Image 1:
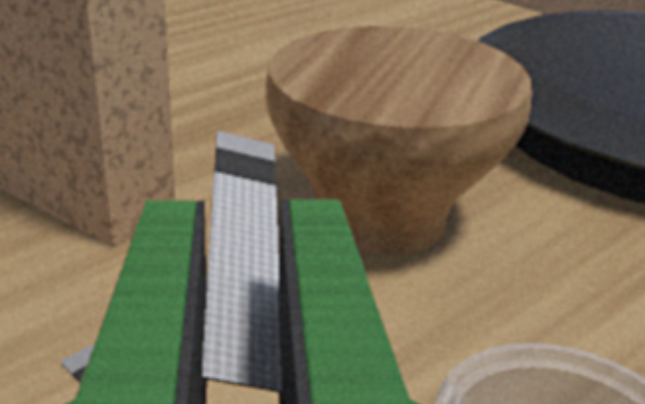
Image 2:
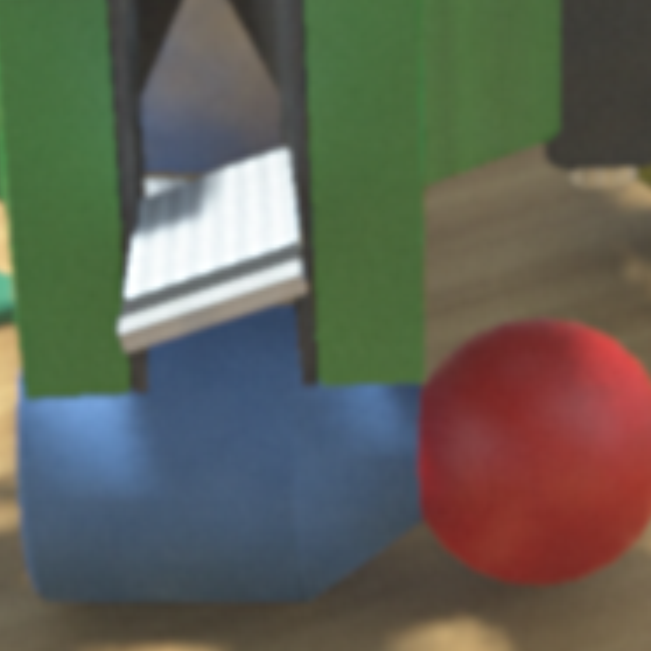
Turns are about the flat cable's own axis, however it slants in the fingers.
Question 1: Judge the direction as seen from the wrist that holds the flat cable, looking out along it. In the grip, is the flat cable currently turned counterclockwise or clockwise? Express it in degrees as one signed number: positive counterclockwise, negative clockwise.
-16
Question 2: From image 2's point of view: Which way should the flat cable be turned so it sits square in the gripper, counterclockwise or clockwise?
Clockwise
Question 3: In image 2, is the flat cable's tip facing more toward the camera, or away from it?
Toward
